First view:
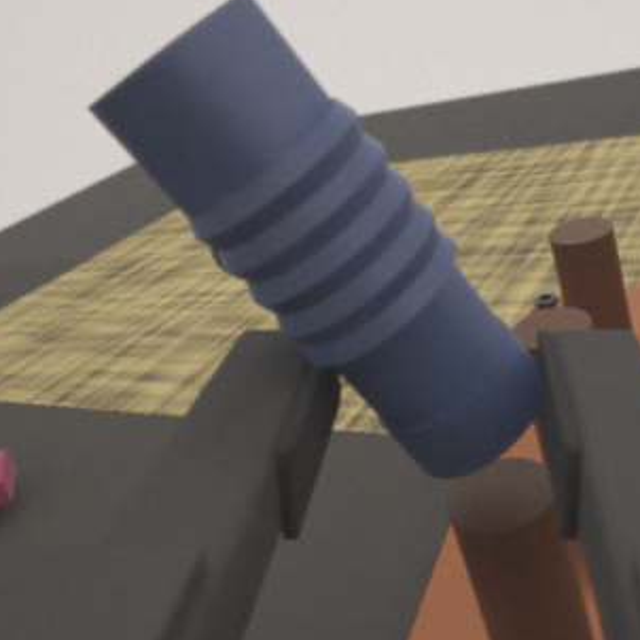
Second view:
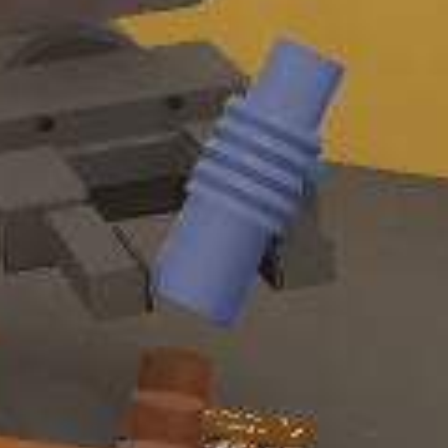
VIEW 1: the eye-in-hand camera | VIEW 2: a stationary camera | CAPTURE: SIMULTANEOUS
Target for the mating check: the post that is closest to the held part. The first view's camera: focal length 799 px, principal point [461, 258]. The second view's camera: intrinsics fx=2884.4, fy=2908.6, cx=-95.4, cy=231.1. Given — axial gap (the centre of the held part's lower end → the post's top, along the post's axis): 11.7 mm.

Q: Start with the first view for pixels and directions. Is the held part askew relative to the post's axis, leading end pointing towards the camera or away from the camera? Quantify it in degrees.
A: away, 1°
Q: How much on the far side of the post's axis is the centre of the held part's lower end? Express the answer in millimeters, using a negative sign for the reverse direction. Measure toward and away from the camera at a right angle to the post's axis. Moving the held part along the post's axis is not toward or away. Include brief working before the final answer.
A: The first view: leading end at [480, 416], post at [500, 493]
The second view: leading end at [186, 307], post at [176, 356]
Let g be the gap along the axis, d the offset away from the first view's camera, and s the offset to the right in the first view
s ≈ 0.3 mm
In the first view it looks 10.7 mm out along the axis: 0.78 g + 0.62 d = 10.7
In the second view it looks 11.0 mm out along the axis: 0.98 g - 0.18 d - 0.07 s = 11.0
Solving: g = 11.7 mm, d = 2.5 mm
Answer: 2.5
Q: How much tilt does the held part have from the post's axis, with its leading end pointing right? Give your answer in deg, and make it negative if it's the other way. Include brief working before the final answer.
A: Leading end at [480, 416]
50 mm back along its center line: [247, 138]
If it were straight, that would be at [382, 70]
The difference has a component of 148.7 px left
At about 8.44 px/mm, that's 148.7 / 8.44 = 17.6 mm
Its tail end leans asin(17.6 / 50) = 21° that way, so its leading end points right
Answer: 21
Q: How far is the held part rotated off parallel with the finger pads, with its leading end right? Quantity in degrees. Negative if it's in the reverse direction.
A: 34
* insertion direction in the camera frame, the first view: [0.24, 0.89, 0.37]
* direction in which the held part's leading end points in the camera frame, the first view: [0.56, 0.74, 0.38]
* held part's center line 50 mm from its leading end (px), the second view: [284, 106]
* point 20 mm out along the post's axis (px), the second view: [188, 269]
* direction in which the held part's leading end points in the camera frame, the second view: [-0.44, 0.90, 0.04]
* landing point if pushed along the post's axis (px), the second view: [179, 358]
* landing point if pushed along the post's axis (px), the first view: [499, 482]
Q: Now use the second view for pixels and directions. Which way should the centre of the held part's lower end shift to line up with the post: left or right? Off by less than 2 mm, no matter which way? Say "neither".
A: neither
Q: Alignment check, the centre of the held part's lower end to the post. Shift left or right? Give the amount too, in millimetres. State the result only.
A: left, 0.7 mm
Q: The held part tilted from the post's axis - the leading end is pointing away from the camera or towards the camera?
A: towards
